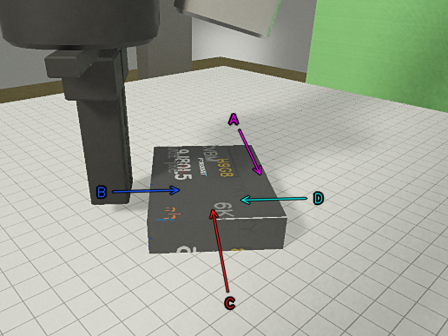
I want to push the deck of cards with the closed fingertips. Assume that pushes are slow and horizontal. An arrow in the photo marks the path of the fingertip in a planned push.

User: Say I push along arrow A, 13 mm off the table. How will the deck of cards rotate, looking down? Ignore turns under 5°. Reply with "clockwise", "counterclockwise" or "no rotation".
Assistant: clockwise
